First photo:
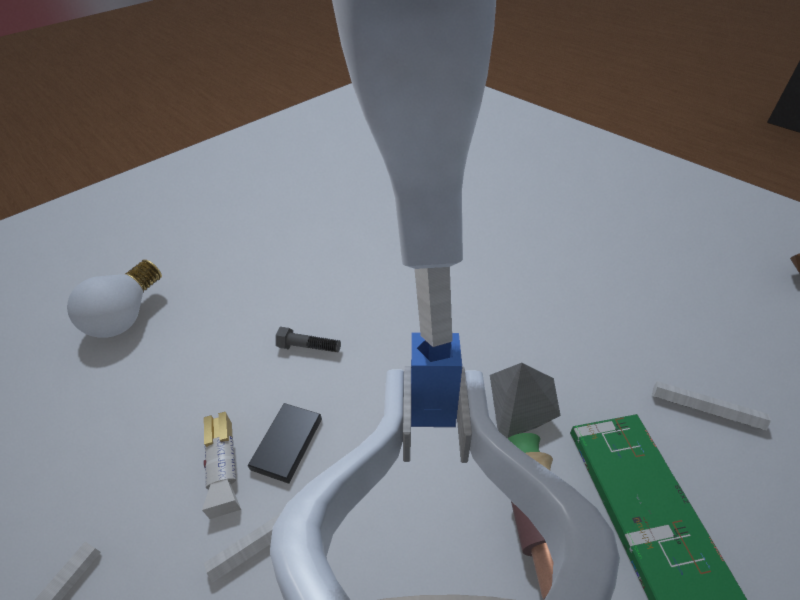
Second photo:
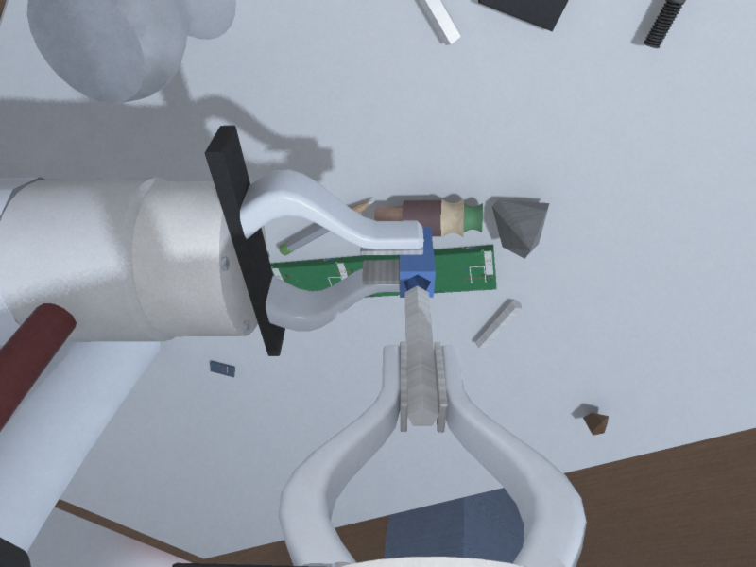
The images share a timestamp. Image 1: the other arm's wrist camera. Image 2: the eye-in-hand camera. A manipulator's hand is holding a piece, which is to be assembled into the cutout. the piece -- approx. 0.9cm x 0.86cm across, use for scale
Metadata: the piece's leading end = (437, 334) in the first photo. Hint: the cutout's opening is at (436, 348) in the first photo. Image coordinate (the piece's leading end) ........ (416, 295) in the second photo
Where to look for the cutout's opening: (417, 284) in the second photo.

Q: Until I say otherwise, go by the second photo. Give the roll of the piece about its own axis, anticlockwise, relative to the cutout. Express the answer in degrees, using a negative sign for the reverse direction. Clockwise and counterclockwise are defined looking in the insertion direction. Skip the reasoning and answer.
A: 0
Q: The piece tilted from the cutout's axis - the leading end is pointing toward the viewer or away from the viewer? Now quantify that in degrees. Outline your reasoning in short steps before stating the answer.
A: If it were straight, the piece would be seen about 46° from end-on
It's seen about 40° from end-on
Its tail end leans 46 - 40 = 6° toward the viewer, so its leading end points away from the viewer
Answer: 6° away
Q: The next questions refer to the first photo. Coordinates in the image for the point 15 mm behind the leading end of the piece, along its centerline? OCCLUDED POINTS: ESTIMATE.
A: (435, 292)
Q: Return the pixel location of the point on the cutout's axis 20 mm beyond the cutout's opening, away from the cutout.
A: (439, 292)
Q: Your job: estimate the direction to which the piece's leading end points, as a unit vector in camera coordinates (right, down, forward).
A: [0.09, 0.77, 0.63]
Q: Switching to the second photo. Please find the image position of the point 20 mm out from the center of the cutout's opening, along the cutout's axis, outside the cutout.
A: (419, 324)
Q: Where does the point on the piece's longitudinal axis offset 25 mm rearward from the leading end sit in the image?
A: (419, 344)
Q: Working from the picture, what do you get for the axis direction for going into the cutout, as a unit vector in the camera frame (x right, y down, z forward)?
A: [0.02, -0.70, 0.72]
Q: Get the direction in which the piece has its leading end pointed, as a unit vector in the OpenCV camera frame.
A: [0.03, -0.63, 0.78]
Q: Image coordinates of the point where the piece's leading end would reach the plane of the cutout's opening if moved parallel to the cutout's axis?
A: (416, 285)
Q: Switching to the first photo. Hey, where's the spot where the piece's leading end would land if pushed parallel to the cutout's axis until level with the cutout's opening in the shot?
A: (437, 349)
